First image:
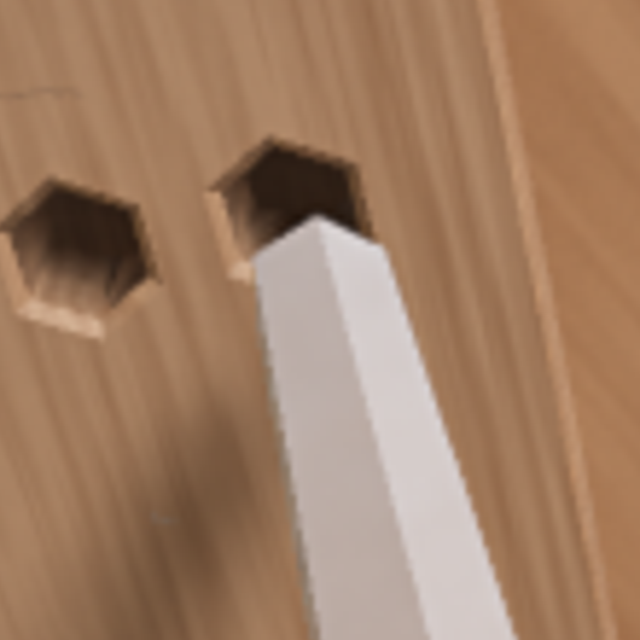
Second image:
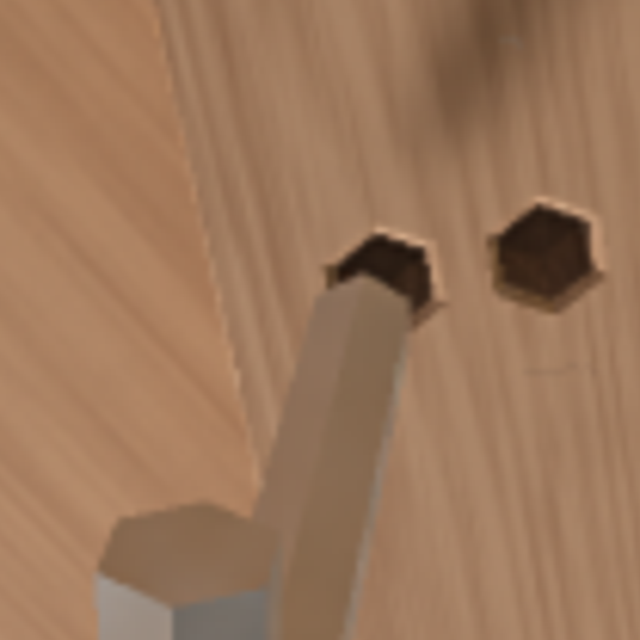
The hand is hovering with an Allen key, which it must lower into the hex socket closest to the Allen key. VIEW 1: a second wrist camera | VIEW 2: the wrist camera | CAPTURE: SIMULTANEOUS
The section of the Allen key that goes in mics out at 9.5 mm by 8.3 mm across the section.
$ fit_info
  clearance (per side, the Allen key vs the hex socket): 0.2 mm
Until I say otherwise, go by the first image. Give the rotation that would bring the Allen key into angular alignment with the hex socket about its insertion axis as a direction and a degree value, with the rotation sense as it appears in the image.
anticlockwise 11 deg
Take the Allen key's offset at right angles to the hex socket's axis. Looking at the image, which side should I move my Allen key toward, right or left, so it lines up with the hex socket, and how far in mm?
Left, 2.5 mm
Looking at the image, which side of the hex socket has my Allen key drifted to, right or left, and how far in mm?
Right, 2.5 mm
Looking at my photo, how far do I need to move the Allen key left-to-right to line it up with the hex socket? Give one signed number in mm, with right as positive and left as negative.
-2.5 mm
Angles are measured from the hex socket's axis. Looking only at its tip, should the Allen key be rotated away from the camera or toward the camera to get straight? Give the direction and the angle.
Toward the camera, 4°
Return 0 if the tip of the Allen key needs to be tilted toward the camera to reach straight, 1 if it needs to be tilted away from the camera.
0
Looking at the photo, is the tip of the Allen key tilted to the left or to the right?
To the left.
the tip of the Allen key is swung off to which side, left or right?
left
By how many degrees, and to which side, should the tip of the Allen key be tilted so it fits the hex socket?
8° to the right
